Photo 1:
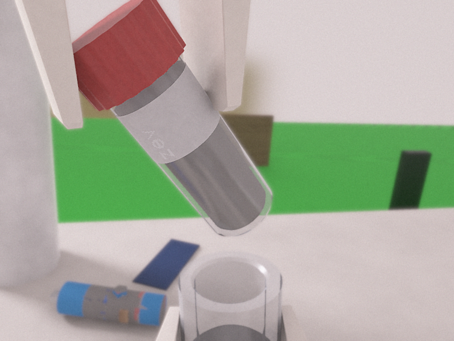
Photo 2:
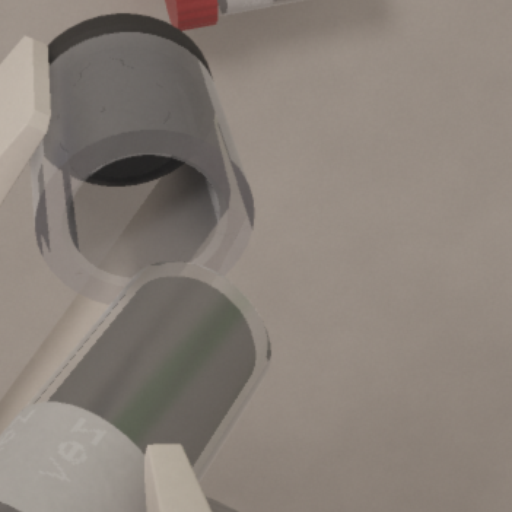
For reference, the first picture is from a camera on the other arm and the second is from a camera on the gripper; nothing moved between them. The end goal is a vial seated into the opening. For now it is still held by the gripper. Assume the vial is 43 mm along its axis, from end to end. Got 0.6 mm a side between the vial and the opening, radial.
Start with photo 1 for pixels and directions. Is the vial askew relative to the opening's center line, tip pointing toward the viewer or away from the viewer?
away

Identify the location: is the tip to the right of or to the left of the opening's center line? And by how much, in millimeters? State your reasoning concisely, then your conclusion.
Tip at (243, 211), opening at (230, 277)
Gap along the axis ≈ 14.9 mm
Pushed straight in, it lands at (243, 274)
Its miss has a component of 13.4 px to the right
Scale that way ≈ 4.67 px/mm
Offset = 13.4 / 4.67 = 2.9 mm
=> 2.9 mm right

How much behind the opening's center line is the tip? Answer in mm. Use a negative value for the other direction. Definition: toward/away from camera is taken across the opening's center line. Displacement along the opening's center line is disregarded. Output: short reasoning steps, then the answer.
Photo 1: tip at (243, 211), opening at (230, 277)
Photo 2: tip at (200, 323), opening at (144, 222)
Let g be the gap along the axis, d the offset away from photo 1's camera, and s the offset to the right in photo 1
s ≈ 2.9 mm
In photo 1 it looks 13.0 mm out along the axis: 0.83 g + 0.56 d - 0.01 s = 13.0
In photo 2 it looks 9.7 mm out along the axis: 0.61 g - 0.61 d + 0.5 s = 9.7
Solving: g = 14.8 mm, d = 1.3 mm
=> 1.3

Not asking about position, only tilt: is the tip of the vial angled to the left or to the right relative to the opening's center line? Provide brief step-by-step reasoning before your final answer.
Tip at (243, 211)
30 mm back along its center line: (154, 94)
If it were straight, that would be at (243, 58)
The difference has a component of 85.6 px to the left
At about 5.8 px/mm, that's 85.6 / 5.8 = 14.8 mm
Its rear end leans asin(14.8 / 30) = 30° that way, so its tip points to the right
=> right
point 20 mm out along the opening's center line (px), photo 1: (228, 190)
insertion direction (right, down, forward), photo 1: [0.02, 0.94, 0.33]
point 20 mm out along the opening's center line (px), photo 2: (173, 363)
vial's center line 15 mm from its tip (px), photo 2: (122, 430)
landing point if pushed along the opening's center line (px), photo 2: (176, 222)

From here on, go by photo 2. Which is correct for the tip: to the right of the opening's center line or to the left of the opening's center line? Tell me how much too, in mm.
3.1 mm right

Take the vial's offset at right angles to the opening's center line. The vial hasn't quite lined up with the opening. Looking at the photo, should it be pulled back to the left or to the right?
It should be pulled back to the left.
